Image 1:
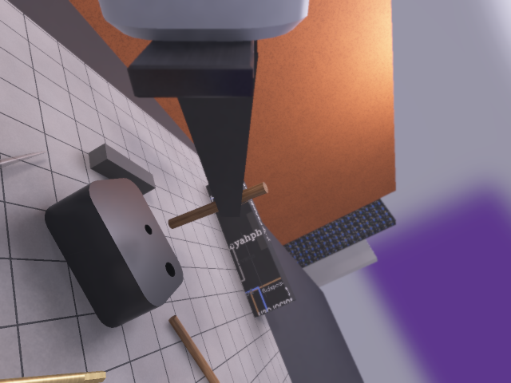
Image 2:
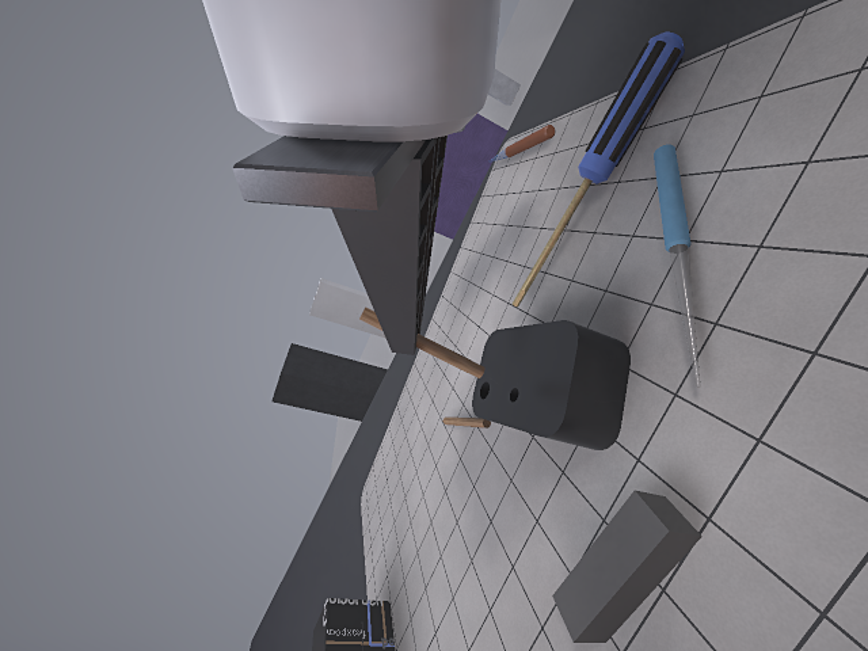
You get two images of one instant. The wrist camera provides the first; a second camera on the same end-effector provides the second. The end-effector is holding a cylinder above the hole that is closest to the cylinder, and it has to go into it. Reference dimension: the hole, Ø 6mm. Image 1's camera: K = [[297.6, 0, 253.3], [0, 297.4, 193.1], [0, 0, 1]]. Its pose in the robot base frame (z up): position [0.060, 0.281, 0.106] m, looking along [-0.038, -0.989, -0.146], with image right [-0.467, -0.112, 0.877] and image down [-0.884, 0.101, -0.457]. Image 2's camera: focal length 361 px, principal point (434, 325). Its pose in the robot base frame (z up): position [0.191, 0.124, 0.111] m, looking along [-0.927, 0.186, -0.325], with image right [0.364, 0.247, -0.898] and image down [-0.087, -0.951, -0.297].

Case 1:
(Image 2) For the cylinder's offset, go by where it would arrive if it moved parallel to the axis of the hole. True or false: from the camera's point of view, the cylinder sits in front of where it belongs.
False

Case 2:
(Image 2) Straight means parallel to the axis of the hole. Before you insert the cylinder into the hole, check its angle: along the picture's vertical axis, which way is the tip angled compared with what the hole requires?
Down

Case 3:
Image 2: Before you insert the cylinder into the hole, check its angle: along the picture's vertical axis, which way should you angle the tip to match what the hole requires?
Up

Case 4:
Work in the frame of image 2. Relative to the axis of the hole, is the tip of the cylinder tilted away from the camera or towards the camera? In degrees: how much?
Towards, 7°

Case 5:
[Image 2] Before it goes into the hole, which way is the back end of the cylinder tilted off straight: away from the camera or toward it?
The back end is tilted 7° away from the camera.

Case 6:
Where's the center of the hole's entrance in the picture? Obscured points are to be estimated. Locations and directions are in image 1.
(148, 229)

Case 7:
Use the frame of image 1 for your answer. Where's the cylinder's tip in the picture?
(171, 224)

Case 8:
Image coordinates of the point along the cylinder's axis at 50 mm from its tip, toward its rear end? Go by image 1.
(259, 189)

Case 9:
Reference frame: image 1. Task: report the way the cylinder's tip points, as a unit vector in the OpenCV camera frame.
[-0.89, 0.34, 0.31]

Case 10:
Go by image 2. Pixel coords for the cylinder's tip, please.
(481, 372)

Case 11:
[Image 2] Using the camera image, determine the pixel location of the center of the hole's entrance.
(514, 395)

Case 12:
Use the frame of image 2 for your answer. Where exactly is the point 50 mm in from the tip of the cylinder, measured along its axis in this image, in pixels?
(369, 316)

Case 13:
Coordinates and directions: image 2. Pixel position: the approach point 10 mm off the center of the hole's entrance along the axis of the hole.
(493, 389)

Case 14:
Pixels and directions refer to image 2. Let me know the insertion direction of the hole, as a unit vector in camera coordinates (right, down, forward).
[0.90, 0.30, 0.32]

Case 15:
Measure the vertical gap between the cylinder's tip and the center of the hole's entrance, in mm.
15 mm

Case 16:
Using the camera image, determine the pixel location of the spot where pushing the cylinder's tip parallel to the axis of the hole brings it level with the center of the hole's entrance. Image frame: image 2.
(512, 381)

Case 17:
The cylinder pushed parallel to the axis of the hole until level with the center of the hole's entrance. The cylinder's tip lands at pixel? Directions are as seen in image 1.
(146, 237)

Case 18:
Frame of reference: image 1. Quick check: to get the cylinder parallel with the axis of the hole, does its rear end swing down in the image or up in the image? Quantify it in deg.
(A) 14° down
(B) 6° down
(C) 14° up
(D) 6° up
D

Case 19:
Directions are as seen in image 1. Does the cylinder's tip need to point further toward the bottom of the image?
Yes
